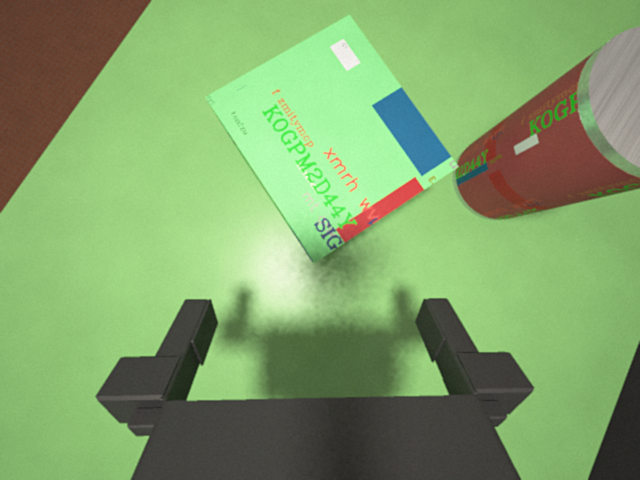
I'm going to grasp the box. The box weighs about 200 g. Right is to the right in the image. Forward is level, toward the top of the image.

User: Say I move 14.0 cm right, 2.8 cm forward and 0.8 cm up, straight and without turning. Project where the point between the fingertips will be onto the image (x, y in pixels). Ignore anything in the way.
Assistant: (592, 255)

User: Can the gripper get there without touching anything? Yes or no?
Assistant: Yes
